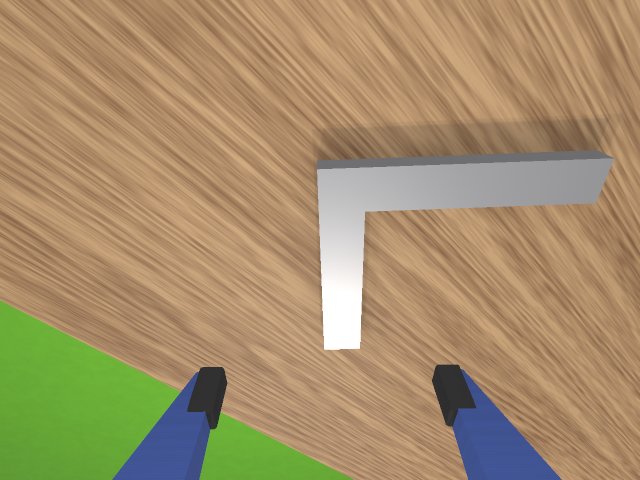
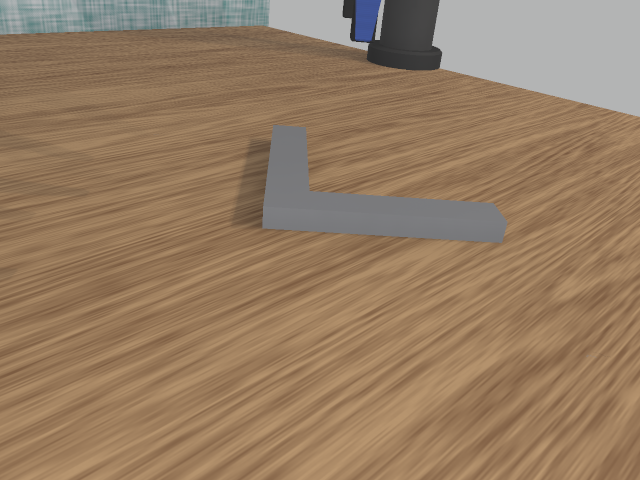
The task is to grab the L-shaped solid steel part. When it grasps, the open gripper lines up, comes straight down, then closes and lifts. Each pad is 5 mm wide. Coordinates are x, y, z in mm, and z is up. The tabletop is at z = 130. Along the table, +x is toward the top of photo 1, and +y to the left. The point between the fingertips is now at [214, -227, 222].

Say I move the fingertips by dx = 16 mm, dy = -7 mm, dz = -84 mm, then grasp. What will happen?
A finger hits the L-shaped solid steel part on the way in.

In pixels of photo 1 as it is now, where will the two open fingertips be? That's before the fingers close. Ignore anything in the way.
[272, 201] and [402, 201]

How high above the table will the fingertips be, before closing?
7 mm

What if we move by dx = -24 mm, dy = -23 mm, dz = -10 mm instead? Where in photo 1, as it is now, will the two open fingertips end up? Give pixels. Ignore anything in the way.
[305, 392] and [477, 390]

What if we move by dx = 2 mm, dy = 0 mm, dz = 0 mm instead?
[225, 371] and [434, 368]

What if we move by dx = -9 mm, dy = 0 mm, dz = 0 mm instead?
[230, 394] and [428, 392]

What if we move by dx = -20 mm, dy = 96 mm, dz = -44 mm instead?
[30, 321] and [175, 320]
